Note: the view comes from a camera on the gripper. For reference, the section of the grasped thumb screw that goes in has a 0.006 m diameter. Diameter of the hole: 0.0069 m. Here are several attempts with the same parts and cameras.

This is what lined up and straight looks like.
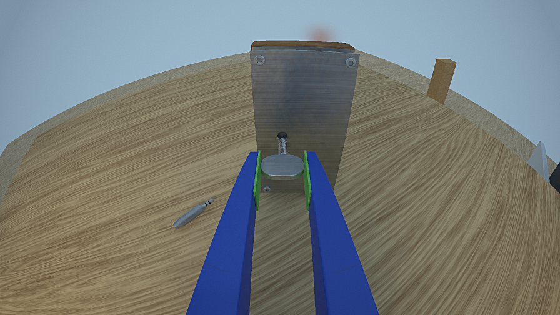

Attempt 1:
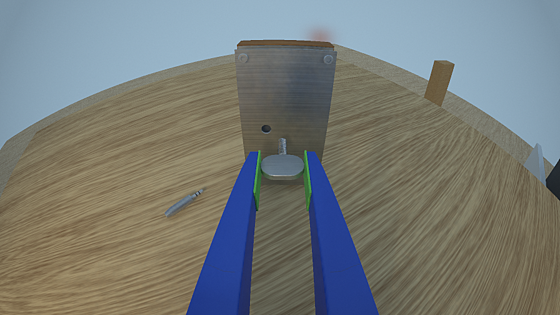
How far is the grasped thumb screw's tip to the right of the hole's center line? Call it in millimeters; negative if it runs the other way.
12
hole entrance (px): (266, 129)
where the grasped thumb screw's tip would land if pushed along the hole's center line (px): (282, 127)
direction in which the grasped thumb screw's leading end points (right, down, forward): [0.00, -0.63, 0.77]

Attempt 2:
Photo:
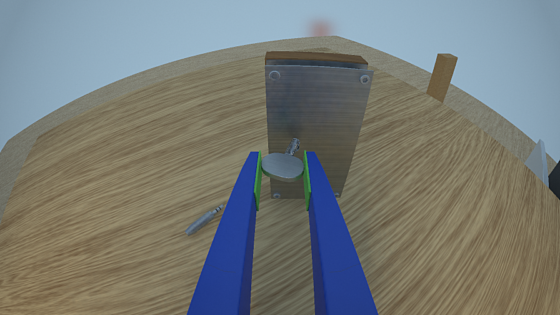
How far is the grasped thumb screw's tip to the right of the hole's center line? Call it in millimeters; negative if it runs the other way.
1
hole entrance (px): (294, 147)
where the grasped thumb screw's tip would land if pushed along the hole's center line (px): (295, 137)
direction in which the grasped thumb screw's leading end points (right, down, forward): [0.36, -0.62, 0.69]

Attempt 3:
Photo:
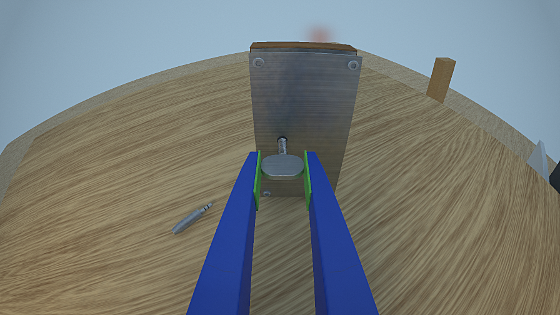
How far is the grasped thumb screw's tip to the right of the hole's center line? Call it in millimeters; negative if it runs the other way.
0
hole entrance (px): (282, 140)
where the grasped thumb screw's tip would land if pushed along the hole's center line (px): (282, 140)
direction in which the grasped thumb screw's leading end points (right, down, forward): [0.00, -0.63, 0.77]

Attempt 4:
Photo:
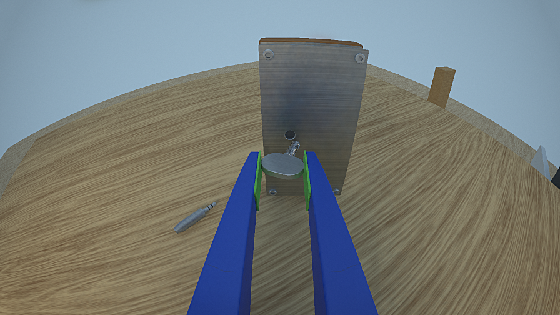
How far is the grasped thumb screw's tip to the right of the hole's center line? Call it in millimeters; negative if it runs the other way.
4
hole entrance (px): (290, 135)
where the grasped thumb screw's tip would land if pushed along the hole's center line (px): (295, 141)
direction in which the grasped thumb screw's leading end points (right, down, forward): [0.36, -0.53, 0.77]

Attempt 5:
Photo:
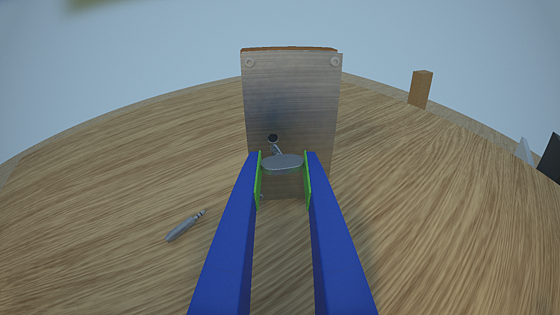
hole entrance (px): (273, 138)
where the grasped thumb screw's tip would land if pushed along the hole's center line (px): (273, 142)
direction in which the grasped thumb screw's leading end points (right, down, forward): [-0.23, -0.39, 0.89]

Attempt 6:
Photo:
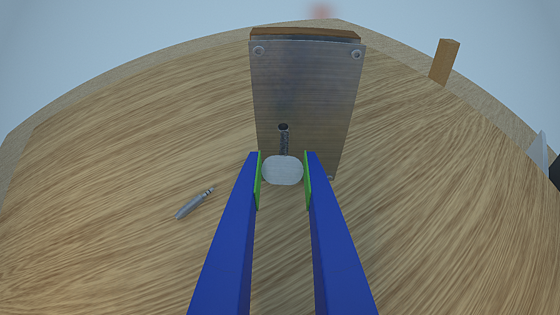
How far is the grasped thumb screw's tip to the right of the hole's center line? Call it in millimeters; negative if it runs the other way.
1
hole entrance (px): (283, 127)
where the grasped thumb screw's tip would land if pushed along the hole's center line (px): (284, 122)
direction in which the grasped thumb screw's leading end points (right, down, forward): [0.07, -0.96, 0.26]

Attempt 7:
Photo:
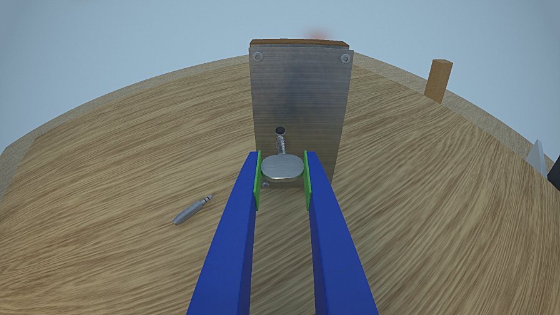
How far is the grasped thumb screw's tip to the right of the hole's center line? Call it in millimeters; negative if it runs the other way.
0
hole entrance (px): (280, 131)
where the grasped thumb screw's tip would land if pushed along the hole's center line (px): (280, 129)
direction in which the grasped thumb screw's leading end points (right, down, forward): [-0.06, -0.71, 0.70]
